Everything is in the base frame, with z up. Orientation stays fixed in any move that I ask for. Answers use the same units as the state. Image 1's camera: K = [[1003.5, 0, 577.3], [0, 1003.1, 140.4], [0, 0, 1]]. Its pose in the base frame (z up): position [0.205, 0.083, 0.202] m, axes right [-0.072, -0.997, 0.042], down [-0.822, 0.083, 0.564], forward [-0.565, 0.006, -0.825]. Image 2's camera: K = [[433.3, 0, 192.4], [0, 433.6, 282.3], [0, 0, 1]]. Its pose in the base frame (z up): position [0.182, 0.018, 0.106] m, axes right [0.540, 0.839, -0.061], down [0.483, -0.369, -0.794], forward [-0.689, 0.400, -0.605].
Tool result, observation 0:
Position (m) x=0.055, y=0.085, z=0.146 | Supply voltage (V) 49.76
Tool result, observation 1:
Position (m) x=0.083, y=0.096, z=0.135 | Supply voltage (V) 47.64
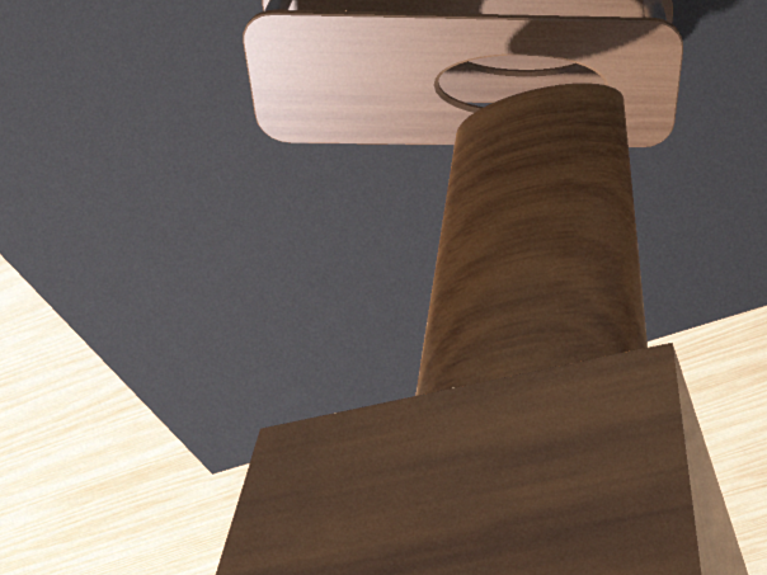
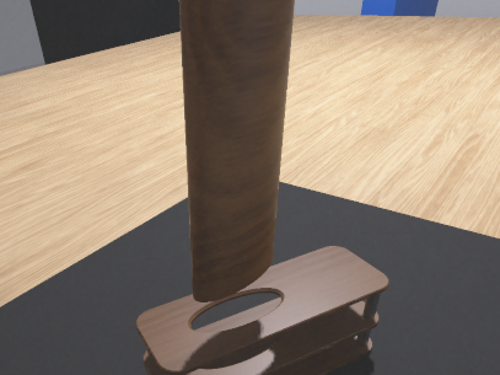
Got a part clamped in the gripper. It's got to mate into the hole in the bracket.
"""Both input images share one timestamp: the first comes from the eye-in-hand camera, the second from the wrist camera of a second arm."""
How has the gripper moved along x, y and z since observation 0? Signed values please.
x=0.028, y=0.011, z=-0.011
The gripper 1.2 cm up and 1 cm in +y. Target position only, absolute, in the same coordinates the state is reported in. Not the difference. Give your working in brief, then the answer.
Now at x=0.083, y=0.096, z=0.135
Move by x=0.000, y=0.010, z=0.012
x: 0.083 + 0.000 = 0.083
y: 0.096 + 0.010 = 0.106
z: 0.135 + 0.012 = 0.147
=> x=0.083, y=0.106, z=0.147
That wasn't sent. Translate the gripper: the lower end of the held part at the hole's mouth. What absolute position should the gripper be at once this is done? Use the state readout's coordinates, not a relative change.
x=0.079, y=0.100, z=0.114
